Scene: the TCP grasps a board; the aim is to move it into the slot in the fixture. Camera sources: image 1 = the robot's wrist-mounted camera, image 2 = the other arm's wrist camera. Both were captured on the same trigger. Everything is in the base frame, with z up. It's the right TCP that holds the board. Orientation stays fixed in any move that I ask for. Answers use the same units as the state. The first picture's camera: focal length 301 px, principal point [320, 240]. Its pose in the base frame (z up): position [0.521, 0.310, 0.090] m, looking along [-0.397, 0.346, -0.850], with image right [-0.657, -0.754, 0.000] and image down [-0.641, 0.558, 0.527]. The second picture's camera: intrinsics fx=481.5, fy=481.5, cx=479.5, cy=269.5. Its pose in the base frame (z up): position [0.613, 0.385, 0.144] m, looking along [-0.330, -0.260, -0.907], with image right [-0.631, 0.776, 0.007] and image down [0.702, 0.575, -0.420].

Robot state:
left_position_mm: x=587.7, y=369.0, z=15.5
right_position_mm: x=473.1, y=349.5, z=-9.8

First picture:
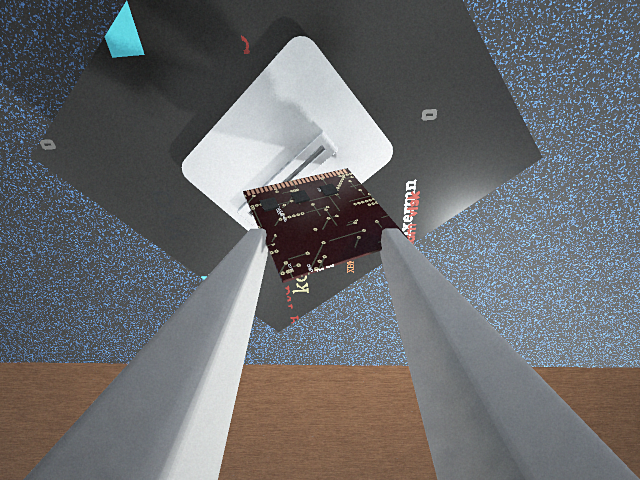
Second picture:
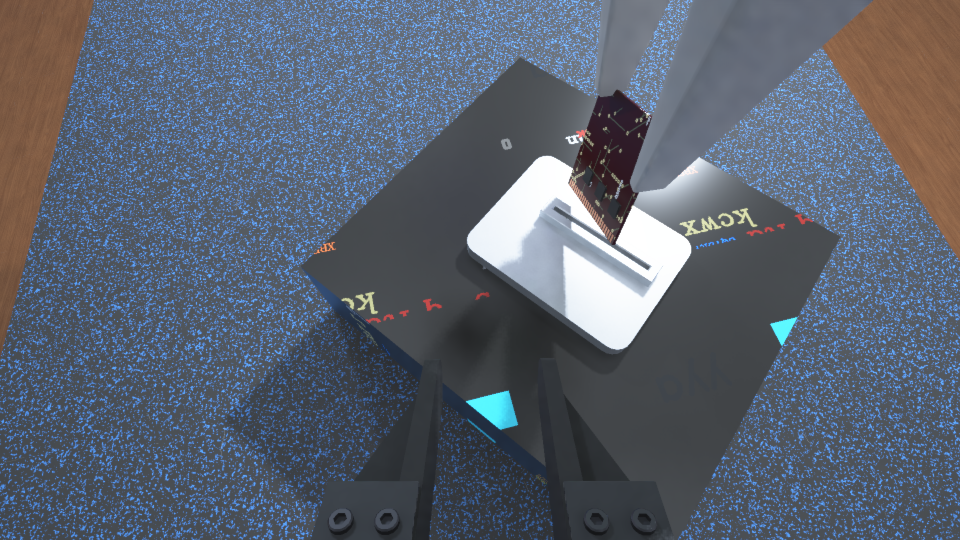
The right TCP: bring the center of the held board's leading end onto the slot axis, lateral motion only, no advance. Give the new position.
x=473.9, y=359.4, z=-9.8
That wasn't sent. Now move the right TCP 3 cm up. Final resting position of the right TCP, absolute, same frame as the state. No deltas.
x=473.1, y=349.5, z=20.2
